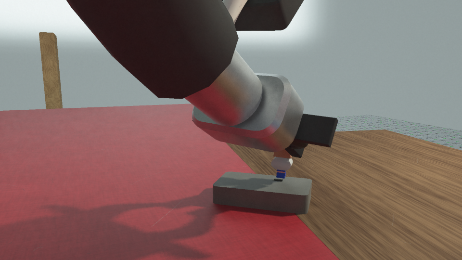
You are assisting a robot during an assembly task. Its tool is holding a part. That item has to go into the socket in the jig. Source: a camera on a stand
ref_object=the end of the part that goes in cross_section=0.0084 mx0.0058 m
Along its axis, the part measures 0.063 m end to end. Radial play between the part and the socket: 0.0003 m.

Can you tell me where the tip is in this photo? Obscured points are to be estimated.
(280, 177)

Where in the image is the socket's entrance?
(277, 180)

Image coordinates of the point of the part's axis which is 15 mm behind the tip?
(282, 162)

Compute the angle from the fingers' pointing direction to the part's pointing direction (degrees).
60

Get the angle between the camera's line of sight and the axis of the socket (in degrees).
72

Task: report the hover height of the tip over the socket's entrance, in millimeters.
3

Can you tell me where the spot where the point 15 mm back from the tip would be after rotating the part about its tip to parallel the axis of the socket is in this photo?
(281, 162)

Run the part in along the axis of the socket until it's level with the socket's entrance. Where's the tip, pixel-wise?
(280, 180)

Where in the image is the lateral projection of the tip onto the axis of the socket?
(277, 177)

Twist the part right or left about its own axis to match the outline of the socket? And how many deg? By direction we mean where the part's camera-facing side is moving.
Unclear from this view: somewhere between 21° left and 34° right. I'd look again from closer, or from another side.

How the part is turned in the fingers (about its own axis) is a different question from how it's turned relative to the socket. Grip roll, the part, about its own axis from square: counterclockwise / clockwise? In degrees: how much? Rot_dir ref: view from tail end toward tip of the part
Unclear from this view: probably between 22° clockwise and 33° counterclockwise. A closer look or another angle would help.

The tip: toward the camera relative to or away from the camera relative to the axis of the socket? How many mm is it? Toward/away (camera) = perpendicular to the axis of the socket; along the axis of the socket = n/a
Can't tell exactly from this view: somewhere between 12 mm toward and 2 mm away. I'd look again from closer, or from another side.
